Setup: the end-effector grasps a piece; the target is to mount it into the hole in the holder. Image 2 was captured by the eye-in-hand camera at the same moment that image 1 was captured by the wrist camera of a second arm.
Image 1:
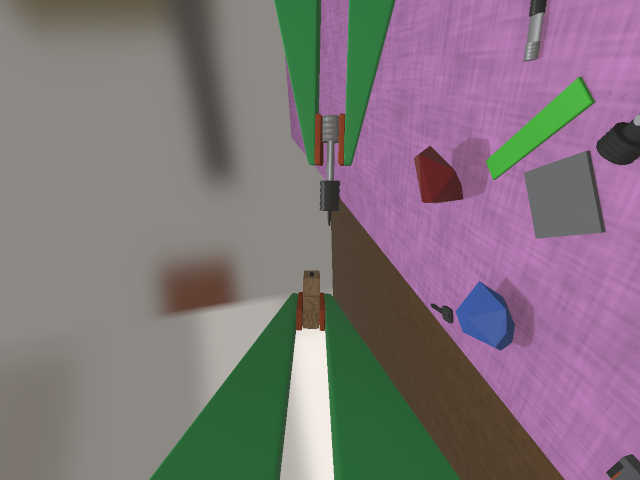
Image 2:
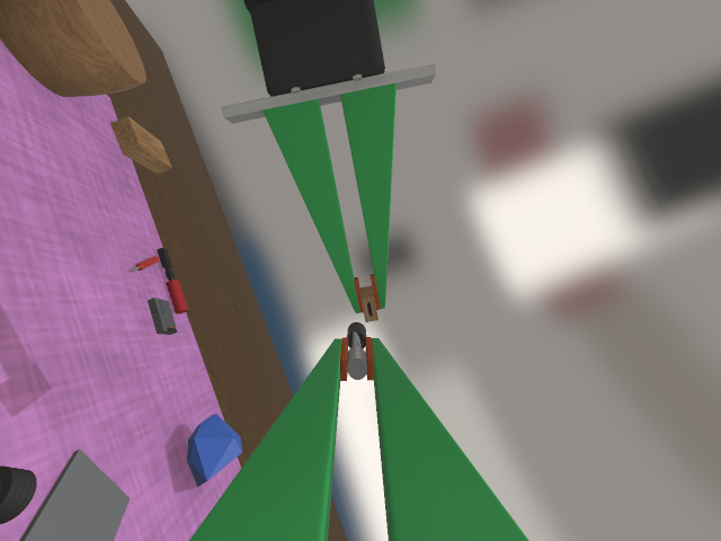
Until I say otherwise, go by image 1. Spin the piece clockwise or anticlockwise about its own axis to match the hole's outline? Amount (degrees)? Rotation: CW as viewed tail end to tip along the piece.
Clockwise, 2 deg
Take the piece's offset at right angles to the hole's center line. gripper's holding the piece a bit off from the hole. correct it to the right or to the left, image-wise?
to the left
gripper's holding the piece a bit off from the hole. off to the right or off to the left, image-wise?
to the right
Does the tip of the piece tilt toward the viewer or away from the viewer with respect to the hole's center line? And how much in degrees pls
Away, 2 deg
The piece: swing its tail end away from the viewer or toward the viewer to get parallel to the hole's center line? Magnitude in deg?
Away, 2 deg
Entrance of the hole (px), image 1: [311, 274]
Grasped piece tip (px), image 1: [329, 225]
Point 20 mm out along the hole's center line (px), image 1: [312, 231]
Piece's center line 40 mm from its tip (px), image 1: [331, 133]
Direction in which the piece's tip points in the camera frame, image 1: [-0.02, 0.98, 0.18]
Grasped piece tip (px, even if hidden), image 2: [356, 326]
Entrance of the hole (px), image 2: [369, 309]
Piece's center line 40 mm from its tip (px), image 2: [357, 361]
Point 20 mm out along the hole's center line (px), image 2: [371, 322]
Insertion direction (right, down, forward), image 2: [-0.01, -0.22, 0.98]
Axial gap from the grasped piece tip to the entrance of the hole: 23.2 mm
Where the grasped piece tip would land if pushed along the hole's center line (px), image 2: [356, 311]
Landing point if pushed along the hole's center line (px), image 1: [327, 274]
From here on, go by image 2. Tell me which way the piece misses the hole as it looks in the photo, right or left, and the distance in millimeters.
Left, 7.5 millimeters
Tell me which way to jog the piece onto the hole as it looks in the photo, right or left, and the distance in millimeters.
Right, 7.5 millimeters
